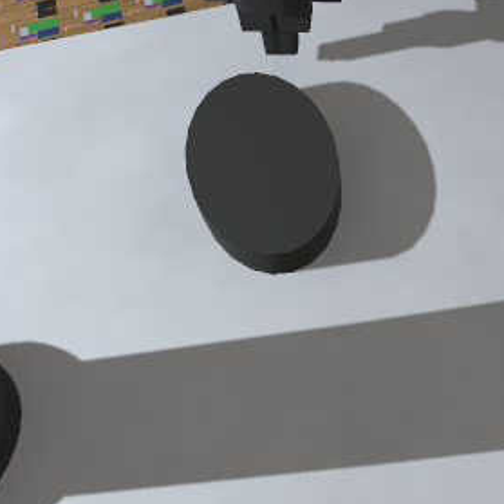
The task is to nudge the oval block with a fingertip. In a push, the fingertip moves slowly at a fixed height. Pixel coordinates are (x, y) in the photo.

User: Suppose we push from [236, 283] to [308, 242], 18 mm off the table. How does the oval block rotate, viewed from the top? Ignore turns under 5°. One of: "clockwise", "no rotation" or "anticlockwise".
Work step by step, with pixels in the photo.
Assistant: In the photo, it goes mostly right.
The center of mass is at [264, 166]. Projected to the push's height, it's at [263, 160].
The push's line passes below the center of mass.
Pushing right, below the center of mass, turns it counterclockwise.
Answer: anticlockwise
